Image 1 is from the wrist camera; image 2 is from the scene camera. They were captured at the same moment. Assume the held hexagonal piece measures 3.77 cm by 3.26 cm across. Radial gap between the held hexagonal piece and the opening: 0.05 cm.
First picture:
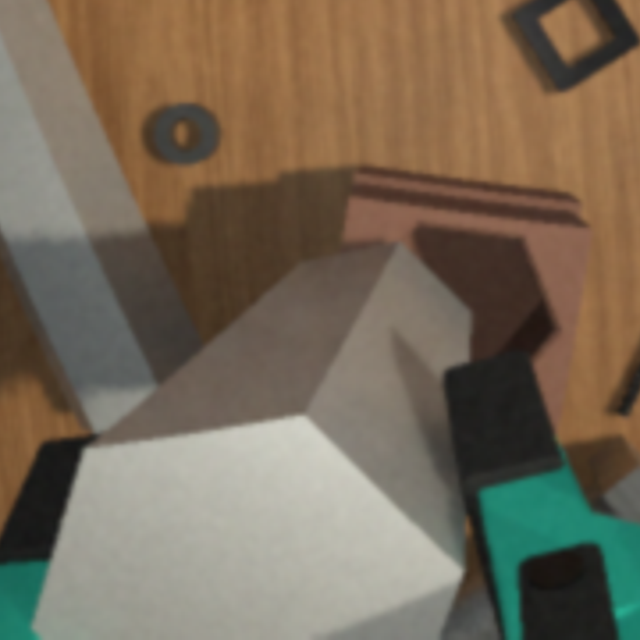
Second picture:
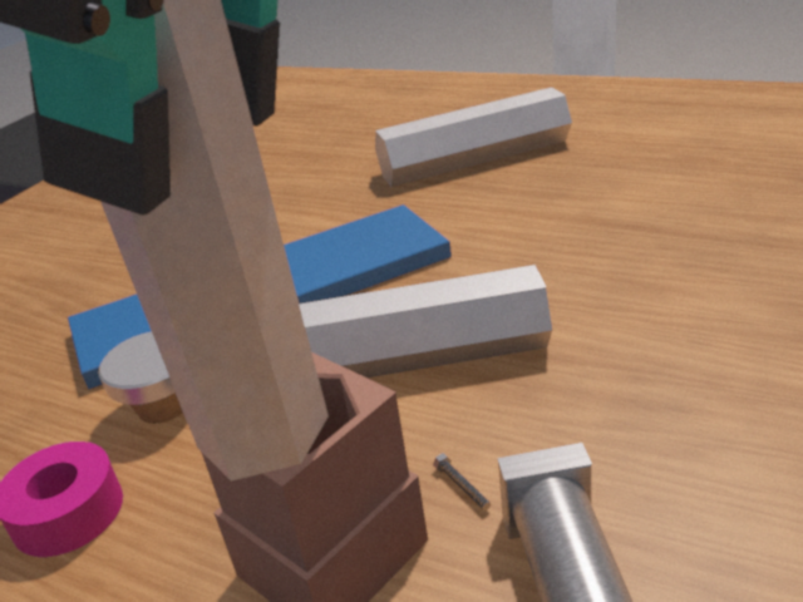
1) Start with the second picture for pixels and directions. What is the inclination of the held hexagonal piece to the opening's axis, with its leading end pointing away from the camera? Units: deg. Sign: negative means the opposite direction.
1

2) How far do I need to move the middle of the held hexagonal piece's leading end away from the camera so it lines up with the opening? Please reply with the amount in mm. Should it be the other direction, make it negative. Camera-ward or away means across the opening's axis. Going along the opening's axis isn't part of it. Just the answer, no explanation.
11.6

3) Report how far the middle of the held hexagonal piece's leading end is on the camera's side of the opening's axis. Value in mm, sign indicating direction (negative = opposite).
11.6

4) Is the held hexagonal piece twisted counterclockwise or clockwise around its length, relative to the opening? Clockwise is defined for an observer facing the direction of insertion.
Counterclockwise

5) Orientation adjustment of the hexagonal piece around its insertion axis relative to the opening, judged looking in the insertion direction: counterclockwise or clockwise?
clockwise

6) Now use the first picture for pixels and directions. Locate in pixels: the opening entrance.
x=454, y=318

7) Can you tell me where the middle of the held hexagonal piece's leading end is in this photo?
x=370, y=334

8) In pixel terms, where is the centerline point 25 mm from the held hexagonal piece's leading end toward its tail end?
x=357, y=362

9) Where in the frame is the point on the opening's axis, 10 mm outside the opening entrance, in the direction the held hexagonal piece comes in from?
x=455, y=328

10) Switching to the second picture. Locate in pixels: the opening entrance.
x=294, y=410

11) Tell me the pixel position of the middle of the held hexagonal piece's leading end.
x=263, y=431

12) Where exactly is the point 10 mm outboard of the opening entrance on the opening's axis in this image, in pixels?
x=288, y=384

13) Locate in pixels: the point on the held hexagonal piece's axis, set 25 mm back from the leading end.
x=240, y=363

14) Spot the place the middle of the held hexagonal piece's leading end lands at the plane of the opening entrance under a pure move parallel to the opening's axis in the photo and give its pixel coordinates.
x=267, y=445

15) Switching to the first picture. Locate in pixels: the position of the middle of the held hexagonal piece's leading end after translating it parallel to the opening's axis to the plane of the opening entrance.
x=372, y=329

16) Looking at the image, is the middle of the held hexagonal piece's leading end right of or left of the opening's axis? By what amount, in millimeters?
15.4 mm left

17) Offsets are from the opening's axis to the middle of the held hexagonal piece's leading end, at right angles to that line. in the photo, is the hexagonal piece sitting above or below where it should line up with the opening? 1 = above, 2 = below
2

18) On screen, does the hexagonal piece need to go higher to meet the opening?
Yes
